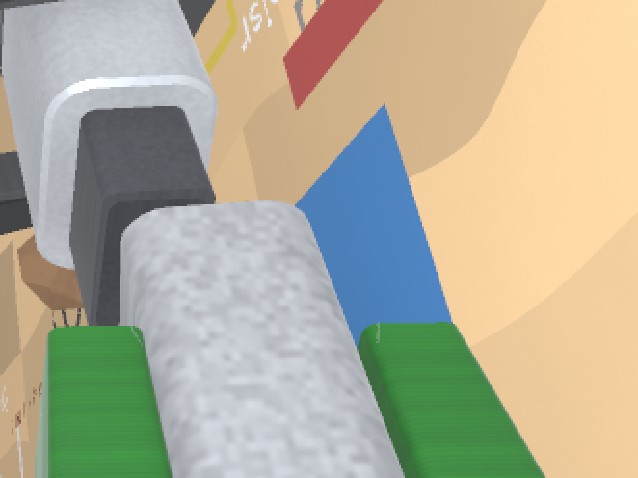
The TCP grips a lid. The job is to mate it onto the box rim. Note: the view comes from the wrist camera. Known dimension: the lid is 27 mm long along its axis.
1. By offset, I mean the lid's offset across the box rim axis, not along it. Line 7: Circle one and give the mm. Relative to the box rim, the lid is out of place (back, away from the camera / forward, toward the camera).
Forward, toward the camera, 7.3 mm
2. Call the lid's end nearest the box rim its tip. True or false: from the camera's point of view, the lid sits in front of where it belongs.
True
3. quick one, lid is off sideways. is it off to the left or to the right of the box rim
to the right
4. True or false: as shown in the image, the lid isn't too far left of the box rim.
True
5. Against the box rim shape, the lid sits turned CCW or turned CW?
CCW
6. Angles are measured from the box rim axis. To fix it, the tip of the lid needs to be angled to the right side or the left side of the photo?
It needs to be angled to the left side.
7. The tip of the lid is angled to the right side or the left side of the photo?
It is angled to the right side.
